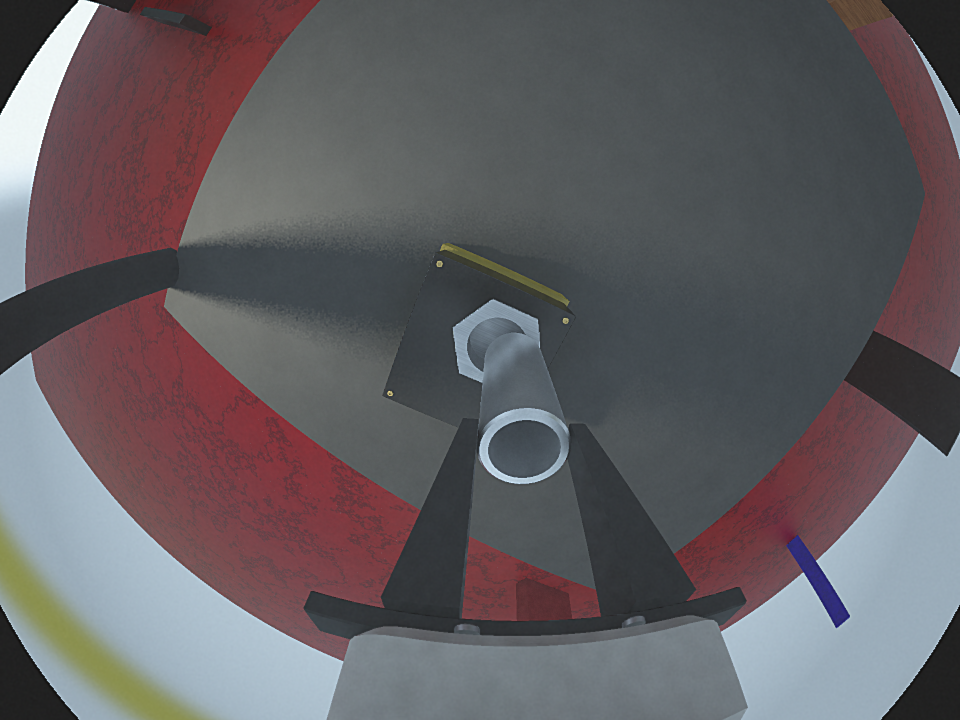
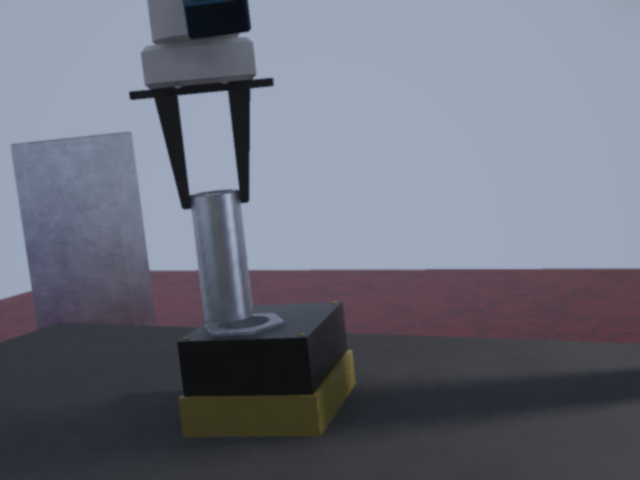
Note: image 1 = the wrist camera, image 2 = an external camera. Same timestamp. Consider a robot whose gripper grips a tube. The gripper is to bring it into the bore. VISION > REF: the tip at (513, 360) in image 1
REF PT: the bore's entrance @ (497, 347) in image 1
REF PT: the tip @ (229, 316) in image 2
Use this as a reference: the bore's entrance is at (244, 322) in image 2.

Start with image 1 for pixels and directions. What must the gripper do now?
Move the tube 9.8 mm left and 8.1 mm to the near side. Then push it straight in.
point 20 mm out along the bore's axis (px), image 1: (497, 358)
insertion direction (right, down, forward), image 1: [0.05, -0.37, 0.93]
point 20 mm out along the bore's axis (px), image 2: (241, 296)
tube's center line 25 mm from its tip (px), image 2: (225, 284)
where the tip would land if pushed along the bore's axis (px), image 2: (229, 322)
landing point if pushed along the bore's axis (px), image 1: (513, 357)
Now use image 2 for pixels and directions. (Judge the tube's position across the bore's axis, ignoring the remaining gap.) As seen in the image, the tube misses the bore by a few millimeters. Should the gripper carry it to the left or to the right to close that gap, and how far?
To the right, 10.8 mm
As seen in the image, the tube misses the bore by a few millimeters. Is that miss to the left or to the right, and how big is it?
To the left, 10.8 mm
